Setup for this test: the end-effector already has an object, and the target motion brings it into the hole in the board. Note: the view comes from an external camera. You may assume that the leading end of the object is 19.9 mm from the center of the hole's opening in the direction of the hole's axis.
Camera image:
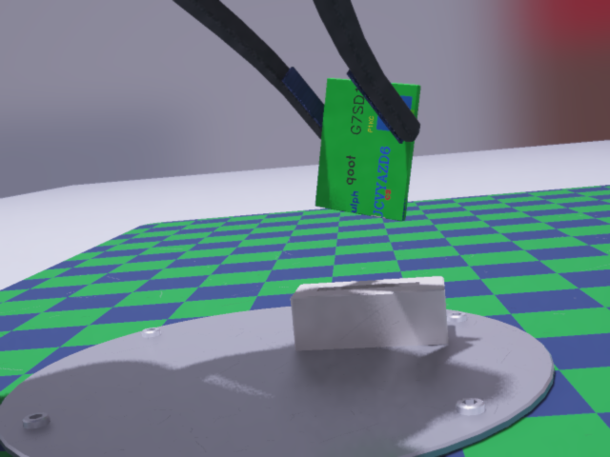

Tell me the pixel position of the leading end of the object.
[358, 213]
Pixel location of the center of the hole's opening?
[368, 286]
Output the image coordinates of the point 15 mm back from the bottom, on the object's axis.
[365, 152]
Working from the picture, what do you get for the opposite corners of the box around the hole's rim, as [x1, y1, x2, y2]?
[316, 281, 419, 291]
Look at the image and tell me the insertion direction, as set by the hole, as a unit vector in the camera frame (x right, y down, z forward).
[0.09, 0.99, 0.12]
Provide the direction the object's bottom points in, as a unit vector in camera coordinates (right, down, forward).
[-0.09, 0.98, 0.16]
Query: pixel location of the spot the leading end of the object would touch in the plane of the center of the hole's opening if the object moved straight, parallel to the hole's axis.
[365, 292]
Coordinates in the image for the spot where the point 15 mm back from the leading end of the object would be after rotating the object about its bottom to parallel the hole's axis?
[353, 152]
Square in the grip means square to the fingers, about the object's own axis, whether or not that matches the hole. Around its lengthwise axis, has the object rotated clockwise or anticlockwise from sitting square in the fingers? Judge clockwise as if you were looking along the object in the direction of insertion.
Anticlockwise
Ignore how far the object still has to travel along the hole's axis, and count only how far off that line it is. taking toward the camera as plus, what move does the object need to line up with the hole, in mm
-8 mm
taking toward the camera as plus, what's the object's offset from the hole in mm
+8 mm
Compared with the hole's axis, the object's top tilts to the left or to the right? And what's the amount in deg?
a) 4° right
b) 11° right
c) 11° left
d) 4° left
b
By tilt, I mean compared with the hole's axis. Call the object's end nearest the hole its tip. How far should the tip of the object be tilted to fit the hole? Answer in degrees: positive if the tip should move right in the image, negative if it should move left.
+11°
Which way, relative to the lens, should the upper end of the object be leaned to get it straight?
Away from the lens
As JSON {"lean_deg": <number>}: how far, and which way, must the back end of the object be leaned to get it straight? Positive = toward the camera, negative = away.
{"lean_deg": -2}
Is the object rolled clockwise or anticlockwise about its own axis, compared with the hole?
Clockwise
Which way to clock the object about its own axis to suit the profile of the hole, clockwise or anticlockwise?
Anticlockwise
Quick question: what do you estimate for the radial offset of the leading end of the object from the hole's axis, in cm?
0.8
